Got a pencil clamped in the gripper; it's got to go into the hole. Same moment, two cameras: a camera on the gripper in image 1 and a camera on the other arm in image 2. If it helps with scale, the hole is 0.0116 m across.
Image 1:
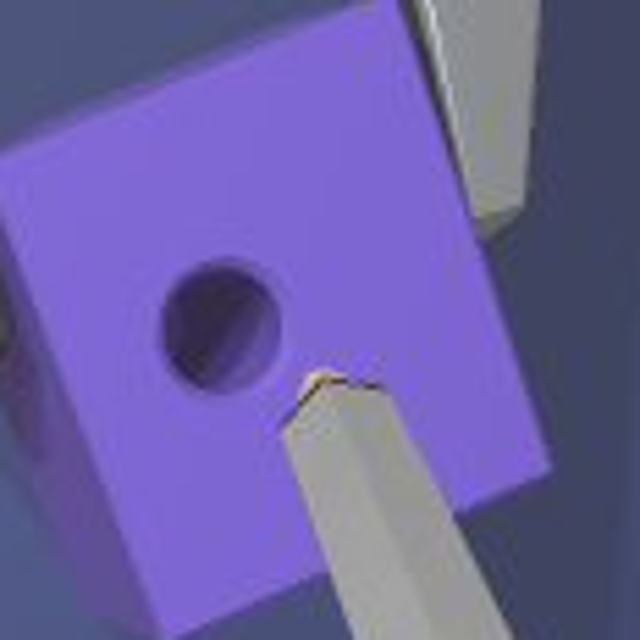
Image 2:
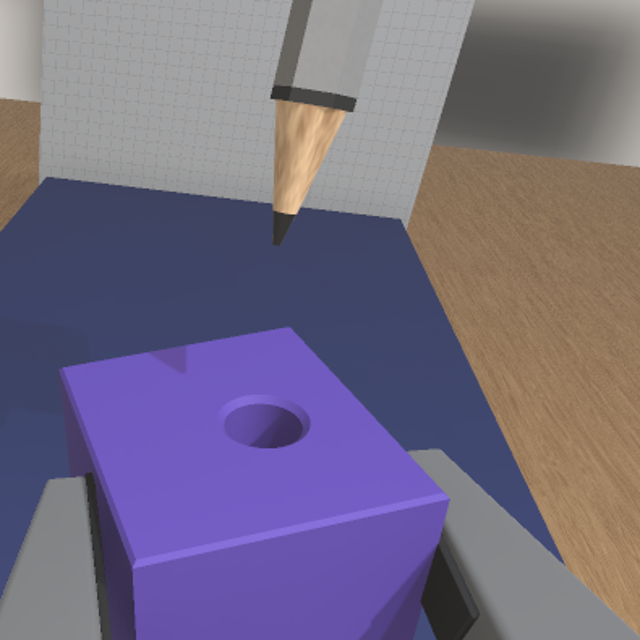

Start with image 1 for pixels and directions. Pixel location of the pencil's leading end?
(314, 372)

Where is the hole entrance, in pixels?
(226, 331)

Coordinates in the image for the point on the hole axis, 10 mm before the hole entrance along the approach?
(258, 334)

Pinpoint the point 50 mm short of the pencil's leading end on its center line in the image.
(405, 585)

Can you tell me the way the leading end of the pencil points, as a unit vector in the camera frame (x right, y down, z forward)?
[-0.04, -0.45, 0.89]

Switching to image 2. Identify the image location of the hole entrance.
(263, 420)

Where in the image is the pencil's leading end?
(276, 245)

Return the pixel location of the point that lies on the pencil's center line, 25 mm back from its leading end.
(328, 38)

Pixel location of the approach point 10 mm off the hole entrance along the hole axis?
(267, 363)

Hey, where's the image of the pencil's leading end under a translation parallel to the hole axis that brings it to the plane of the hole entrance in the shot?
(264, 409)

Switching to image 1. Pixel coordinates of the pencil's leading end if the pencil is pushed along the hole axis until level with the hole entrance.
(224, 361)

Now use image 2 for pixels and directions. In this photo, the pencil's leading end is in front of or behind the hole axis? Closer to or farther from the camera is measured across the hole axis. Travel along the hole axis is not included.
Behind

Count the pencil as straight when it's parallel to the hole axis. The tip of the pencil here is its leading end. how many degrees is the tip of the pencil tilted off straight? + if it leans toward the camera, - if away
+15°
